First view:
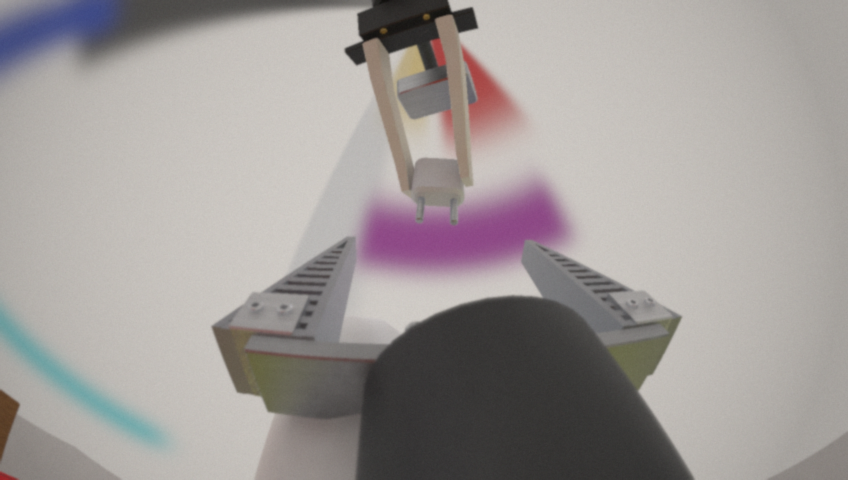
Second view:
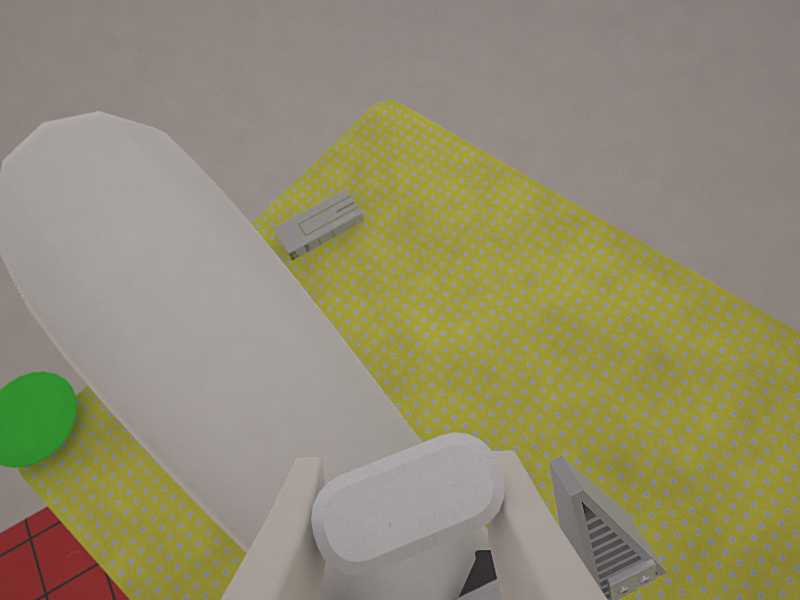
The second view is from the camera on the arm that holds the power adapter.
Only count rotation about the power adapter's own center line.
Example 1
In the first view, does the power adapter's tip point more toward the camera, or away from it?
toward

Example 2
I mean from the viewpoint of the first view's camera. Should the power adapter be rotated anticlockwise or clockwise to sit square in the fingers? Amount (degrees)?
19 deg anticlockwise

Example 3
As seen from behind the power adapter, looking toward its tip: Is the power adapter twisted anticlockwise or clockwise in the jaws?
anticlockwise
